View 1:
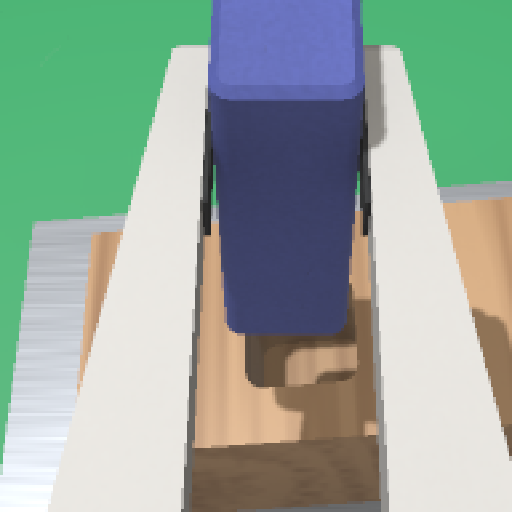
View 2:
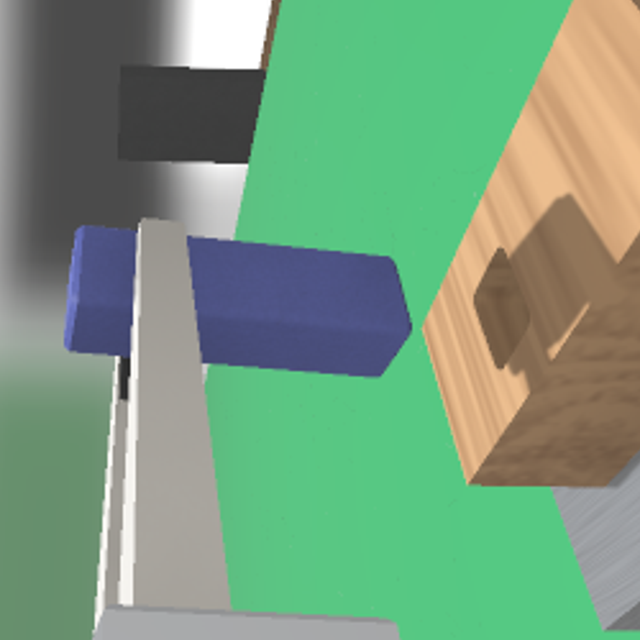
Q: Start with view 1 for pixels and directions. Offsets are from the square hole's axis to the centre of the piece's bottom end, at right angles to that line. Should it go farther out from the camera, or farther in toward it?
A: Farther out from the camera, 2.5 mm.

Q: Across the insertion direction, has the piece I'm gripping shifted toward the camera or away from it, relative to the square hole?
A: It has shifted toward the camera.

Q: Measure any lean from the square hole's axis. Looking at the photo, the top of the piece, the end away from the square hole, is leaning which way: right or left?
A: right
